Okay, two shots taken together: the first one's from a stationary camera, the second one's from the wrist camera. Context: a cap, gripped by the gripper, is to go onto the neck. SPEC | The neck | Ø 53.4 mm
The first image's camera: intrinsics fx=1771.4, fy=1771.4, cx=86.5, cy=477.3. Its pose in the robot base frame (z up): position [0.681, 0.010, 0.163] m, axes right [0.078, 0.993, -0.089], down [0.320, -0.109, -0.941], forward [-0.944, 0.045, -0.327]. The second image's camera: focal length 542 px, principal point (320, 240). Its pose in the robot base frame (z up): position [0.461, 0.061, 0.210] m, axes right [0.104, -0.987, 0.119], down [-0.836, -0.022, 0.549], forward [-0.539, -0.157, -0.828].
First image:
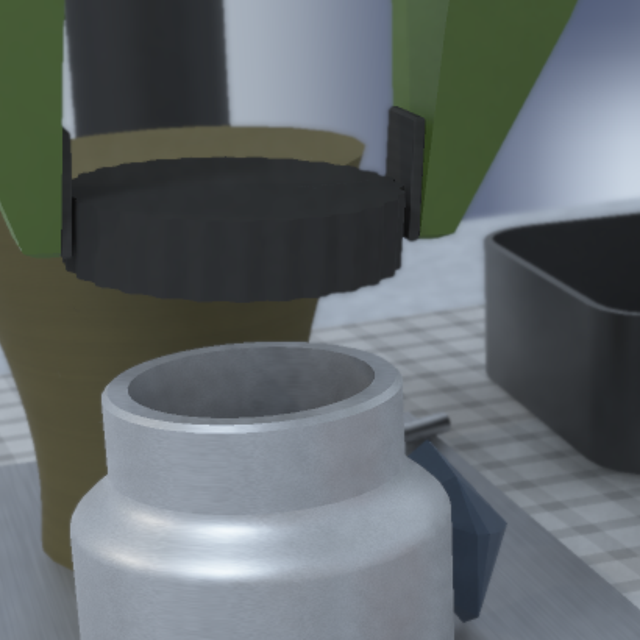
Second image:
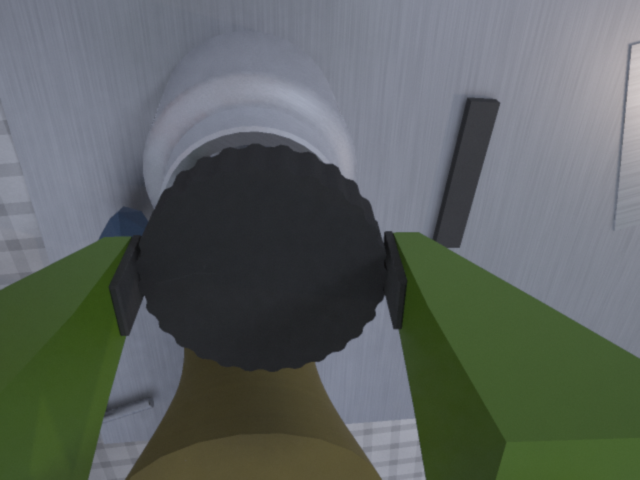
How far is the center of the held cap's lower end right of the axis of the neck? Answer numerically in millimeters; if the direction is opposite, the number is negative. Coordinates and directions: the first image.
-2.0

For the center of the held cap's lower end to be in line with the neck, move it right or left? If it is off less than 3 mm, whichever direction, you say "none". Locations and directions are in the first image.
none

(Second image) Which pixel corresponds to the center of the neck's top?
(254, 215)

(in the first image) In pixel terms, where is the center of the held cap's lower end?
(230, 260)

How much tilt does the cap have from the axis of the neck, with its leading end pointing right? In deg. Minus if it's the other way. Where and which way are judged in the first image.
-5

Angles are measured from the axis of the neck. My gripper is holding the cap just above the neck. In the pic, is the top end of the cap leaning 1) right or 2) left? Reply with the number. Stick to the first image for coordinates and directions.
1

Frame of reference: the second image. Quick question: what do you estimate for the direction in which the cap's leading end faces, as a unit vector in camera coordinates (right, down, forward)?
[-0.04, -0.53, 0.85]

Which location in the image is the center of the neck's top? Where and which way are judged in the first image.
(250, 380)

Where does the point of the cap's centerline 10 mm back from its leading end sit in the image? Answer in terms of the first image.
(232, 202)

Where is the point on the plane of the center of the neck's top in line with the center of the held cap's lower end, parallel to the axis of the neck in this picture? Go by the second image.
(263, 207)

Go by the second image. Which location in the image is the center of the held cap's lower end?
(266, 251)

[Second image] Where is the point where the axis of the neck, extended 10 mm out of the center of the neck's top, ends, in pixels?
(254, 234)

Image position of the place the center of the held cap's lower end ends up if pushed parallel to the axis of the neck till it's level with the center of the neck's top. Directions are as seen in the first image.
(238, 386)

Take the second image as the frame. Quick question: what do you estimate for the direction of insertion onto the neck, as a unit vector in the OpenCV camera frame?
[-0.12, -0.55, 0.83]

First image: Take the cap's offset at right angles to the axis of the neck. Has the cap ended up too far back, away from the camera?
No

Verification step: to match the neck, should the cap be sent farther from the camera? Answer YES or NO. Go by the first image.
YES

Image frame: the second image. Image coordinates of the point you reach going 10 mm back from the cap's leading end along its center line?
(264, 274)

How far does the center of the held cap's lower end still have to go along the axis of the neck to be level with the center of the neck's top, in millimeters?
22.5 mm

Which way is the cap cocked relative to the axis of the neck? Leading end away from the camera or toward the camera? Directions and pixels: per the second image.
away

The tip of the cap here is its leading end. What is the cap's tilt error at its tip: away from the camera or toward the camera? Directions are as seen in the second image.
The tip is off by 2° away from the camera.

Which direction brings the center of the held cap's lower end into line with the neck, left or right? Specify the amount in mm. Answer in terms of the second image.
left, 2.7 mm

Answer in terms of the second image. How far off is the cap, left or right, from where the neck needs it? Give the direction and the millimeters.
2.7 mm right
